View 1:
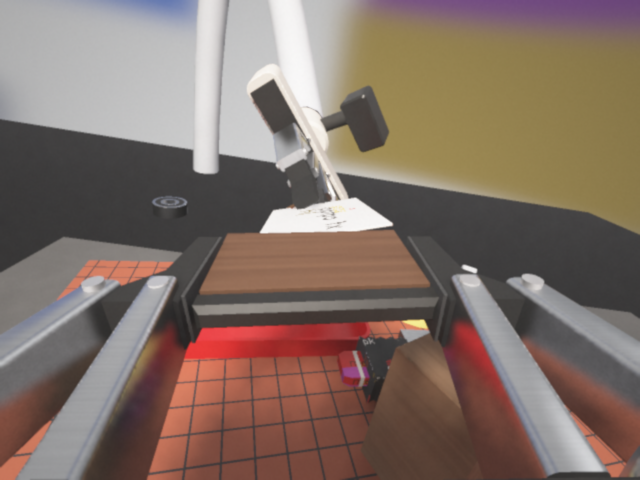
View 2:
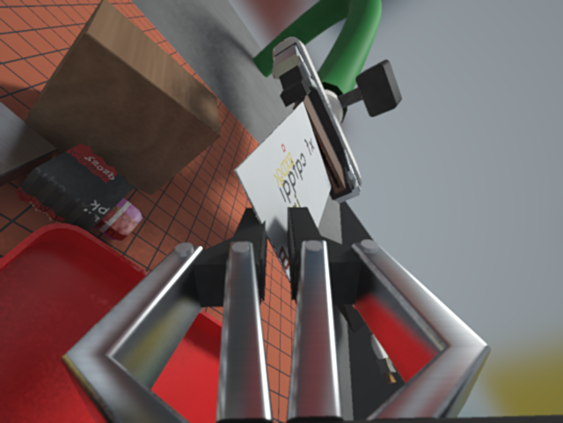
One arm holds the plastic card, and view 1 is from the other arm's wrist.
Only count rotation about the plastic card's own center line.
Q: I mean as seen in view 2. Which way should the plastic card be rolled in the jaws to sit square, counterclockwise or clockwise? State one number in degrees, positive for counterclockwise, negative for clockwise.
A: -22
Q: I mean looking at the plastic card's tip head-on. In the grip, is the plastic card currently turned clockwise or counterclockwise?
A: clockwise
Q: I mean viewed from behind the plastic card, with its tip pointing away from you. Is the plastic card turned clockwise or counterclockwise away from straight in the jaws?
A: counterclockwise
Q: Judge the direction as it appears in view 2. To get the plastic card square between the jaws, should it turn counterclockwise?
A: no
